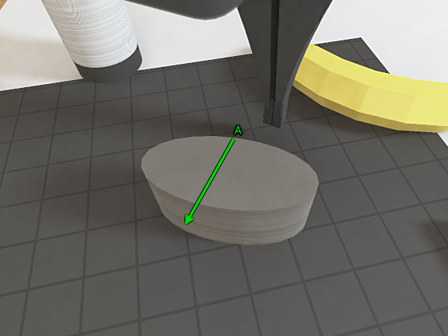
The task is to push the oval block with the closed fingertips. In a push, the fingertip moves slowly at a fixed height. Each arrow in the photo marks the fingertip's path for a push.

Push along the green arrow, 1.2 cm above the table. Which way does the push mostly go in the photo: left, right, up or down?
down

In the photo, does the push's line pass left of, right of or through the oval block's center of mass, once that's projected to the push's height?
Left of it

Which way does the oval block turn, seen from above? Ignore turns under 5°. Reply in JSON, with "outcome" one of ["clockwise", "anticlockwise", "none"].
{"outcome": "anticlockwise"}
